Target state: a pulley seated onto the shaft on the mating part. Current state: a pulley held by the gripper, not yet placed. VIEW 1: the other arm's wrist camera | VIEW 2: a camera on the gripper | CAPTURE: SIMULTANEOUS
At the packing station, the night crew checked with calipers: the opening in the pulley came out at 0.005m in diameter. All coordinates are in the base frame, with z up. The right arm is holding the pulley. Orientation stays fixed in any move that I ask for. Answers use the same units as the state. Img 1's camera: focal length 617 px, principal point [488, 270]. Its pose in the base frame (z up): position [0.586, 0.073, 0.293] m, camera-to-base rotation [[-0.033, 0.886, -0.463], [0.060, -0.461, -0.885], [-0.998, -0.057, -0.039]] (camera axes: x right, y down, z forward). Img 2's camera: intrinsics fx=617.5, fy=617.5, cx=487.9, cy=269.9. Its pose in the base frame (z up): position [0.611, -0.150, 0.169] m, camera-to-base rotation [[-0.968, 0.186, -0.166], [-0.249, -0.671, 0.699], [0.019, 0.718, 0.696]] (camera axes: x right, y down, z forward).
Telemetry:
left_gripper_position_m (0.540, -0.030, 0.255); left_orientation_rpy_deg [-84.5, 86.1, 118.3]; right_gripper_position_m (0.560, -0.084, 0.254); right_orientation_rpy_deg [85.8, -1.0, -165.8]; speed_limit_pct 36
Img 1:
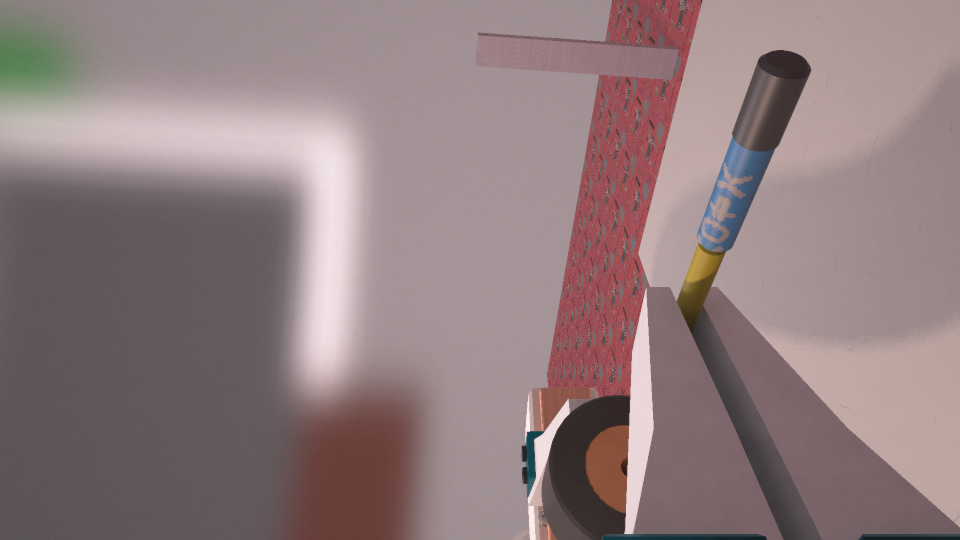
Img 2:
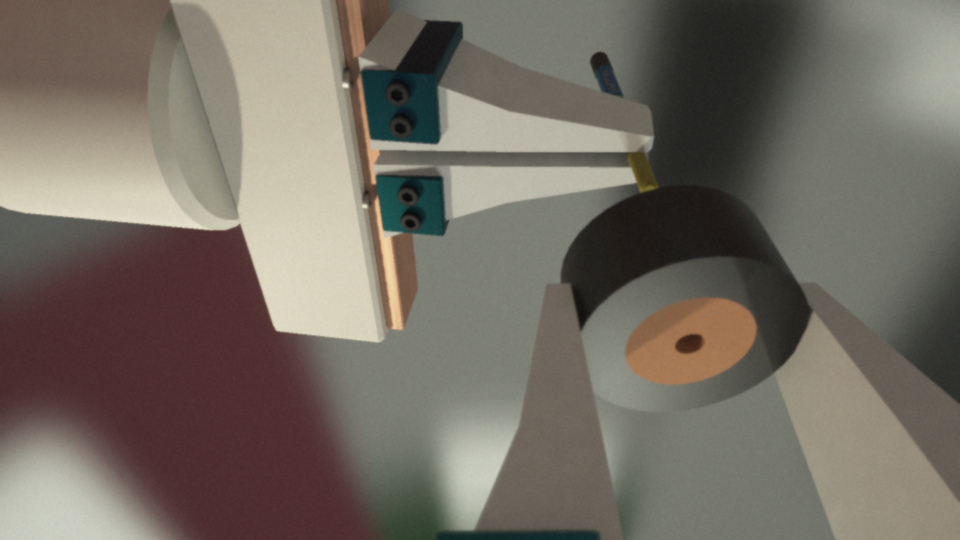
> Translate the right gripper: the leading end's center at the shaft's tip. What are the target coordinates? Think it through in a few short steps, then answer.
Now at (0.560, -0.084, 0.254)
Move by (-0.010, 0.025, 0.002)
x: 0.560 - 0.010 = 0.550
y: -0.084 + 0.025 = -0.059
z: 0.254 + 0.002 = 0.256
Answer: (0.550, -0.059, 0.256)
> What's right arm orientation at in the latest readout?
[85.8, -1.0, -165.8]
